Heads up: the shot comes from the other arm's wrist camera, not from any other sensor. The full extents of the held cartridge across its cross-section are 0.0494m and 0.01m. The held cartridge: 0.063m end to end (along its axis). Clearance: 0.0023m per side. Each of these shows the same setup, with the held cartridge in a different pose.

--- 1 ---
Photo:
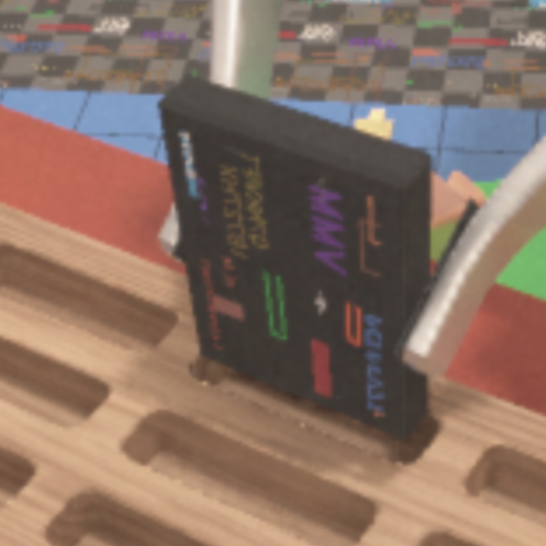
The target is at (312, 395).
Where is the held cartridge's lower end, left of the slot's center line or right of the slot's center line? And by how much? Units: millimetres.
0 mm

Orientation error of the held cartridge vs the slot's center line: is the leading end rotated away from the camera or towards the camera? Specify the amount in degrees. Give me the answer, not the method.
0 degrees
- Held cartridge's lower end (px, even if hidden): (311, 385)
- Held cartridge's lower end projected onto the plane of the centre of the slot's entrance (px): (312, 395)
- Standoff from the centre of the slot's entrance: 3 mm

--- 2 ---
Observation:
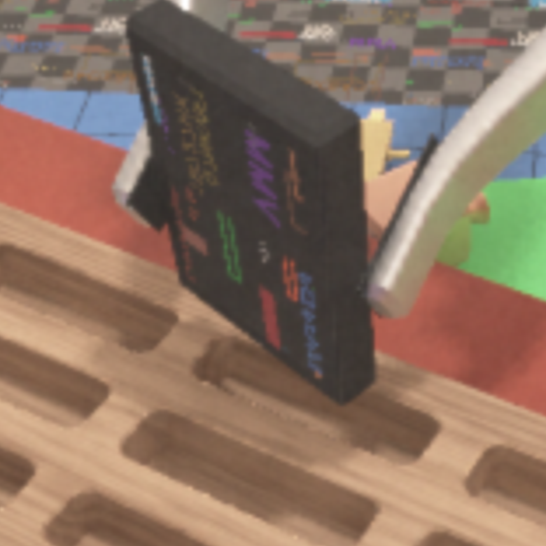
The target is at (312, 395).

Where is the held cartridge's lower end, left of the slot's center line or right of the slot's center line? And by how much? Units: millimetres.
Left, 6 mm

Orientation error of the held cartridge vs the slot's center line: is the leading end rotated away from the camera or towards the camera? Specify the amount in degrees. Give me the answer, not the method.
Away, 2 degrees
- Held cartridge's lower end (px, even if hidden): (275, 333)
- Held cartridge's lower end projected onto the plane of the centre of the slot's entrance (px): (280, 381)
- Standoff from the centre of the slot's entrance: 14 mm

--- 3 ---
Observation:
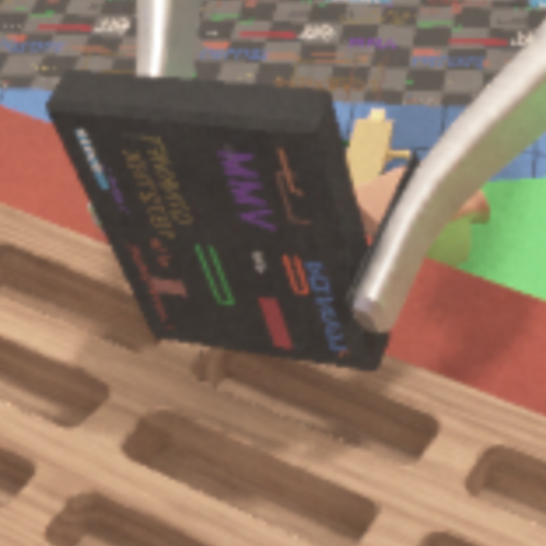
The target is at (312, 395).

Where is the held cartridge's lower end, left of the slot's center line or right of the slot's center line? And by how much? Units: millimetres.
Left, 7 mm

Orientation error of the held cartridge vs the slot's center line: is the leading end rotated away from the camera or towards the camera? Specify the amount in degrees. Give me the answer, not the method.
Away, 5 degrees
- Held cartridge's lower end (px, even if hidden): (270, 339)
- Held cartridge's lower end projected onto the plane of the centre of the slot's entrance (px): (274, 377)
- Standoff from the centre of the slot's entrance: 11 mm

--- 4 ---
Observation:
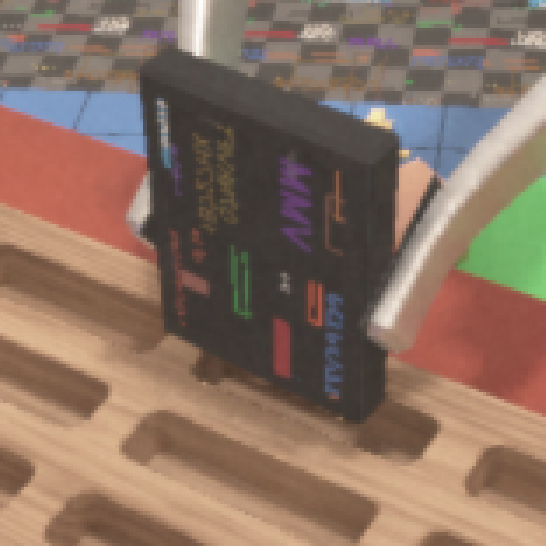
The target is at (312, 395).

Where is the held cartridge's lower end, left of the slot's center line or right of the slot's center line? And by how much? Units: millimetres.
Left, 8 mm

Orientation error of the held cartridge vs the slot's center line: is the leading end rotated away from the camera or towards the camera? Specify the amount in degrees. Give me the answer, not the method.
Towards, 2 degrees
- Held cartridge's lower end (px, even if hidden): (272, 367)
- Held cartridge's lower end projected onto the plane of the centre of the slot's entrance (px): (273, 379)
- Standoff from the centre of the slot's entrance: 4 mm

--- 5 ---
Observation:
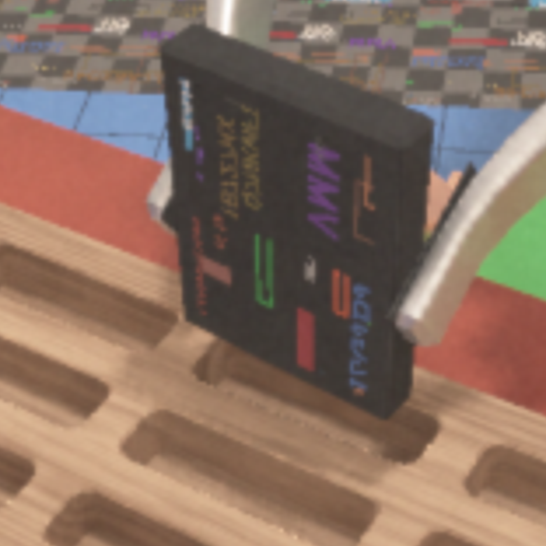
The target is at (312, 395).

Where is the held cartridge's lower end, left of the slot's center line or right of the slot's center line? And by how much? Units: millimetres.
Left, 3 mm

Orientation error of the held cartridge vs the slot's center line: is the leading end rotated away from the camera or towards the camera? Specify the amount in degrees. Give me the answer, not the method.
Towards, 1 degree
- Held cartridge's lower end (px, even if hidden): (294, 359)
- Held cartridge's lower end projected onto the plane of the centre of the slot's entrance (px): (298, 398)
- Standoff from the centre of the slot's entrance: 11 mm

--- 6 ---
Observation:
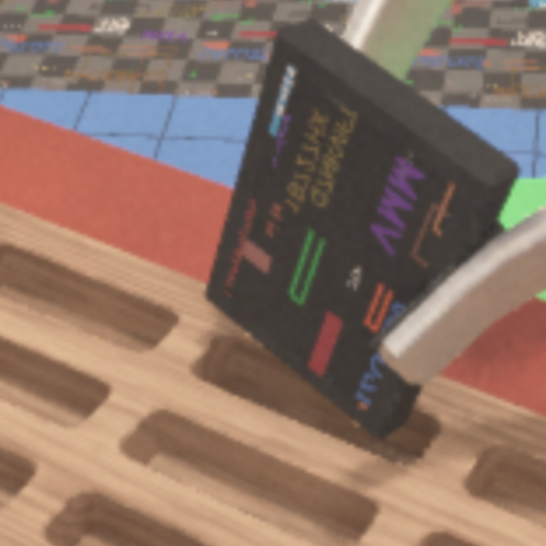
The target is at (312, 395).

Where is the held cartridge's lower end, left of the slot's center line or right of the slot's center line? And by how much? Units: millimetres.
Left, 2 mm

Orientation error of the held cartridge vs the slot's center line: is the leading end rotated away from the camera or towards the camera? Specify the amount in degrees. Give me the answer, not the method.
Towards, 3 degrees
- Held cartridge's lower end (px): (302, 362)
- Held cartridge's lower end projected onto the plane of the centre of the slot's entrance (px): (303, 381)
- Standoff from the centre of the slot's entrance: 6 mm

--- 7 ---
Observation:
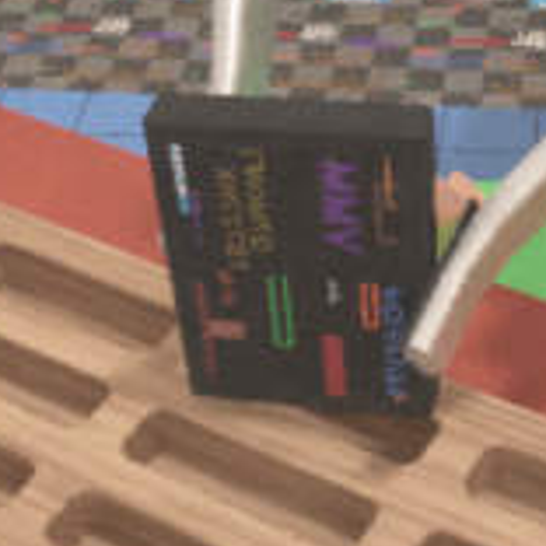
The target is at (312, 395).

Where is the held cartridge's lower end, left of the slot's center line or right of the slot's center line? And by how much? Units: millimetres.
0 mm

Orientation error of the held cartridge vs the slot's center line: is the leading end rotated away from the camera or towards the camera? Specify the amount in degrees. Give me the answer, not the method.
Towards, 7 degrees
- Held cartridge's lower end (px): (314, 396)
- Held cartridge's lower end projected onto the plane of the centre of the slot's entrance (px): (315, 408)
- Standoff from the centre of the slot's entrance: 4 mm

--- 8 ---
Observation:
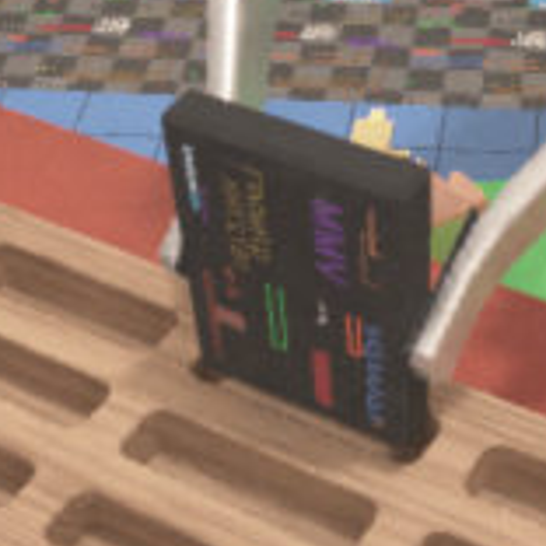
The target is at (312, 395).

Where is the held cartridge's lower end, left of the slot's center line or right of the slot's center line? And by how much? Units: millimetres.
0 mm

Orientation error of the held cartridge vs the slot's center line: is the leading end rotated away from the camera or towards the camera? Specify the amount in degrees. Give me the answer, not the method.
0 degrees
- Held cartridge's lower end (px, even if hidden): (312, 394)
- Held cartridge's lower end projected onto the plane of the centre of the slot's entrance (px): (312, 395)
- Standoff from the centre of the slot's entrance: 0 mm
